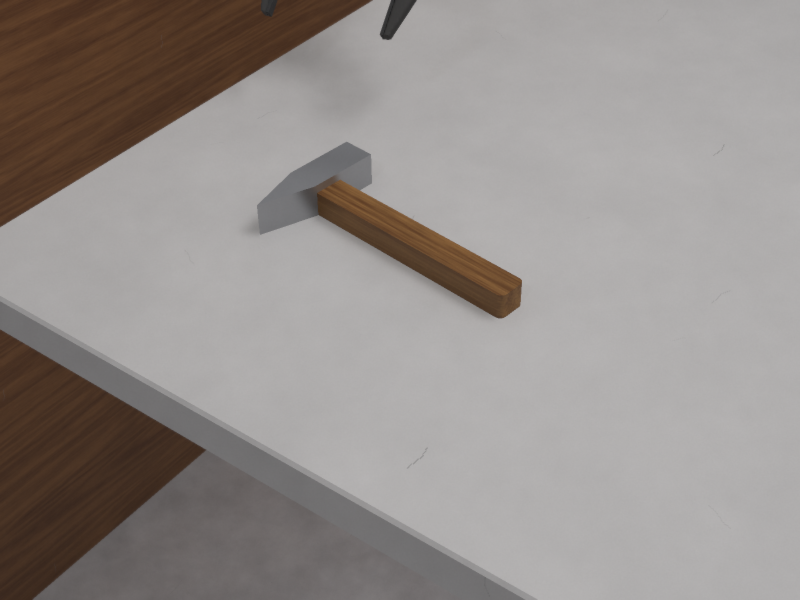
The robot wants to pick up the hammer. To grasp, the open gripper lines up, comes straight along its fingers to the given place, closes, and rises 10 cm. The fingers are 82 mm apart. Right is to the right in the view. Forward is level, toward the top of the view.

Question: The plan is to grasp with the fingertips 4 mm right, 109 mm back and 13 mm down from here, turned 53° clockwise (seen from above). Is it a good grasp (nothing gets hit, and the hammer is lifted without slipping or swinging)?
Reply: No
